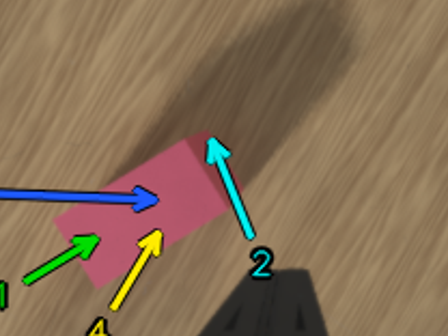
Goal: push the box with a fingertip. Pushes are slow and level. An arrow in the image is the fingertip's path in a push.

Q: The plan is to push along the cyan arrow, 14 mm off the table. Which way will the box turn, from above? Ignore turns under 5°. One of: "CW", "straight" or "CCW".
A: CCW
